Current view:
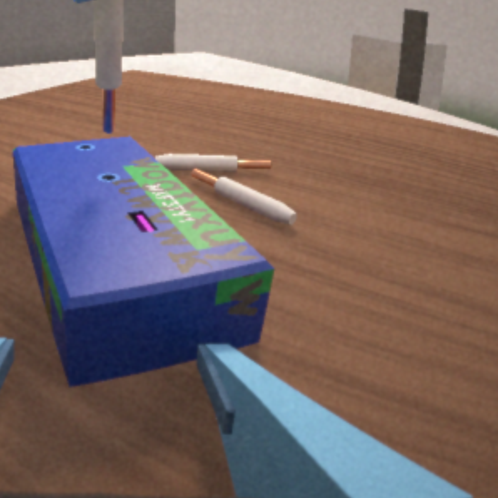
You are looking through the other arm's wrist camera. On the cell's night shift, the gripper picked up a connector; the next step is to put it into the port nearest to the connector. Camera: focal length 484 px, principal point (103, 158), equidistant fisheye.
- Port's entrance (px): (108, 177)
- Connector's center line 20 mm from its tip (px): (108, 77)
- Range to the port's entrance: 16.0 cm
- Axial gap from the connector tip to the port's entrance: 16 mm
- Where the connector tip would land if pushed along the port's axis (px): (108, 177)
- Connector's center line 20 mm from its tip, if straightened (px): (108, 68)
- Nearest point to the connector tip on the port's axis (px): (108, 130)
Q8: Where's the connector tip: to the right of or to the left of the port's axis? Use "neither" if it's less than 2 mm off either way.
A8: neither
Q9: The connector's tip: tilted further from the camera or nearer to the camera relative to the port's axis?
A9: Further
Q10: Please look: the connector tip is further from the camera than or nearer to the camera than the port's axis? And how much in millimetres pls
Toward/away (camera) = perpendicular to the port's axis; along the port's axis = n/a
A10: 0 mm
